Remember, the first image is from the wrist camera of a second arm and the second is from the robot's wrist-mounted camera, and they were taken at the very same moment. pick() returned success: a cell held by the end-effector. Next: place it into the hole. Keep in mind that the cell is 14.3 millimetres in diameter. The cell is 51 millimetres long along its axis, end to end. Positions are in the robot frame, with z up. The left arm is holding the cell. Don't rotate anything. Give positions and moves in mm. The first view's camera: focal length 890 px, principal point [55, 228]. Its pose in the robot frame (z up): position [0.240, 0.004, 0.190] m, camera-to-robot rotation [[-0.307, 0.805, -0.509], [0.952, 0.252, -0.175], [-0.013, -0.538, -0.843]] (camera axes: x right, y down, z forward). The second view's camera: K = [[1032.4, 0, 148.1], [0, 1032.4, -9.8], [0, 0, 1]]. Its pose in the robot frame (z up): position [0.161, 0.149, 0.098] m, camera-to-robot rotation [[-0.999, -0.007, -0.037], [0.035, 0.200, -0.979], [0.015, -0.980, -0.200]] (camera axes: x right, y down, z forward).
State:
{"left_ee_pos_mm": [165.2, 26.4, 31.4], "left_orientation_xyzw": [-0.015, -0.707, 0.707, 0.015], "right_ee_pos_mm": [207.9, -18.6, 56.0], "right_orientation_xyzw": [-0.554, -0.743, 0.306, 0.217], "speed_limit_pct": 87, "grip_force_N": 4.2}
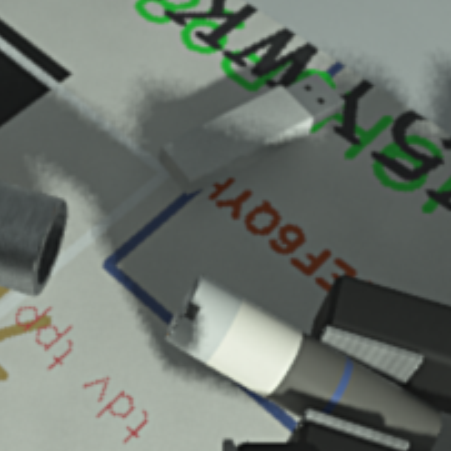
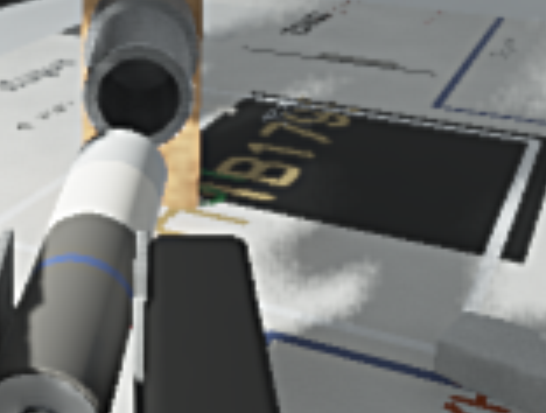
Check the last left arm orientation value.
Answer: [-0.015, -0.707, 0.707, 0.015]

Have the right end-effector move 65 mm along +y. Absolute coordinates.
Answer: [207.9, 46.4, 56.0]
